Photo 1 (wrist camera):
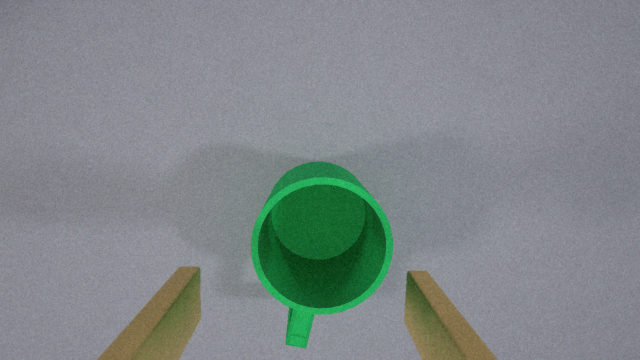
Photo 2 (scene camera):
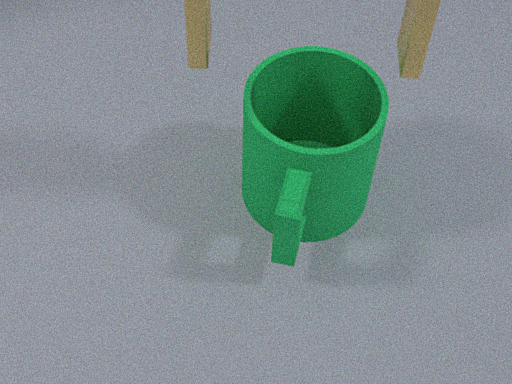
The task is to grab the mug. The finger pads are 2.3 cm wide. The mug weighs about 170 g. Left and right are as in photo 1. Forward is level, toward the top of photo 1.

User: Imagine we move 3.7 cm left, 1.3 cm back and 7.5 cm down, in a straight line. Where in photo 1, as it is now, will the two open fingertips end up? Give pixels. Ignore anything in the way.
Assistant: (173, 262) and (313, 264)

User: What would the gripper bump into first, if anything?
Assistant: The mug
